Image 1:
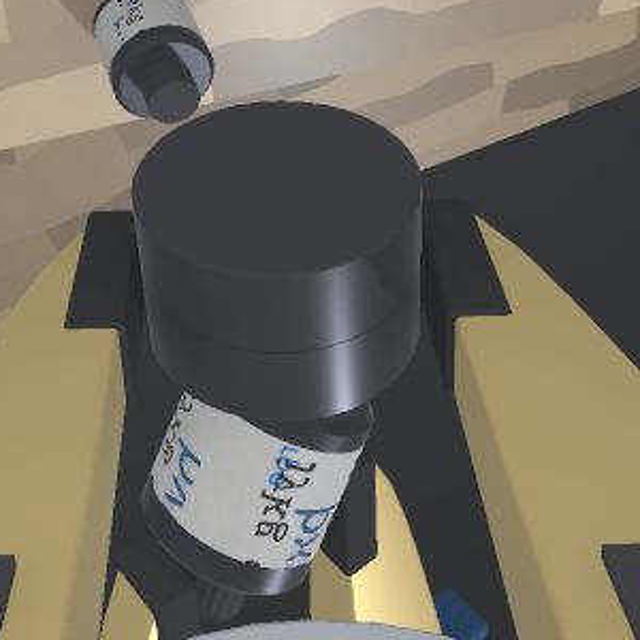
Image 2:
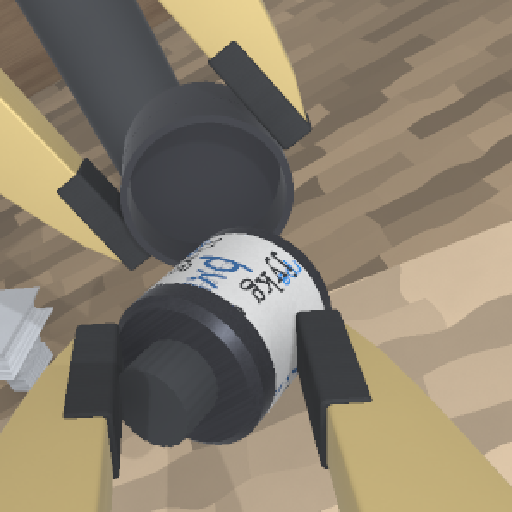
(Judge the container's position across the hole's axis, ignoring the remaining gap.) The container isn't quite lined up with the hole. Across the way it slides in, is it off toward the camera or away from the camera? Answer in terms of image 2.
away
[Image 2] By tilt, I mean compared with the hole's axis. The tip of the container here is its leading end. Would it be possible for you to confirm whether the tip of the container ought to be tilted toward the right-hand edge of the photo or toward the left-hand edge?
It ought to be tilted toward the left-hand edge.
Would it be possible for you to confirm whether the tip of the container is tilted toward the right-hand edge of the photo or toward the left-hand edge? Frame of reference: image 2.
It is tilted toward the right-hand edge.
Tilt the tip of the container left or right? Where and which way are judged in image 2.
Left
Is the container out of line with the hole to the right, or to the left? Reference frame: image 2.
right
